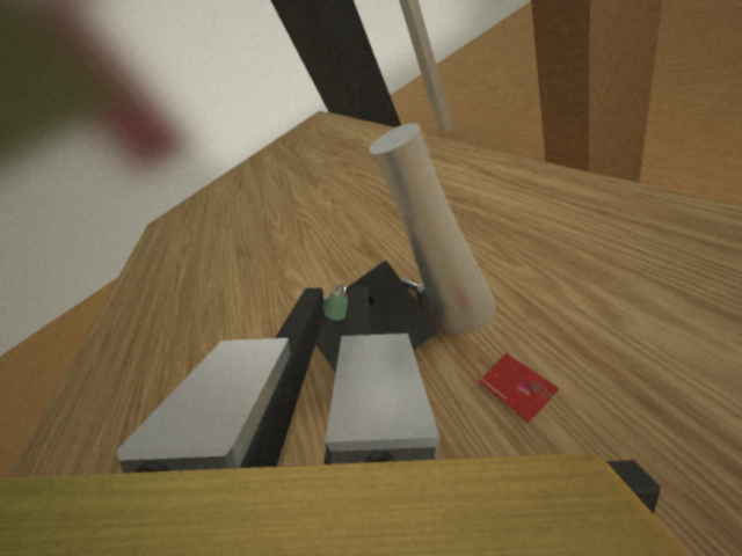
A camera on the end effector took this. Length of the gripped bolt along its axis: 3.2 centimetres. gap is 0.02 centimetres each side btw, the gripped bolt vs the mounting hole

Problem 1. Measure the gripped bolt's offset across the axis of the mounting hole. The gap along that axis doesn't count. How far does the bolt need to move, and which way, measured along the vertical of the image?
8.0 mm toward the bottom

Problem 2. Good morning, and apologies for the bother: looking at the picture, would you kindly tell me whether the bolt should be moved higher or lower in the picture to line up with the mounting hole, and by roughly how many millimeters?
Lower, by 8.0 mm

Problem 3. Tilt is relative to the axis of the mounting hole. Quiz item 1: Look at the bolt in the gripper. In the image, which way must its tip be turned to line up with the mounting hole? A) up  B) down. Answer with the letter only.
B

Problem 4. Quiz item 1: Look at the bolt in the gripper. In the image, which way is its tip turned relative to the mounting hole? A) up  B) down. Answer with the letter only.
A
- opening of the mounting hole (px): (368, 301)
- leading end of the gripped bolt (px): (340, 288)
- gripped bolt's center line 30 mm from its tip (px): (336, 306)
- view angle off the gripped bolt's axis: 18.1°
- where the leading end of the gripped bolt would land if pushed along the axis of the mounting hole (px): (341, 288)
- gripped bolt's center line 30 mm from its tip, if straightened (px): (336, 286)
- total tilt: 19.3°
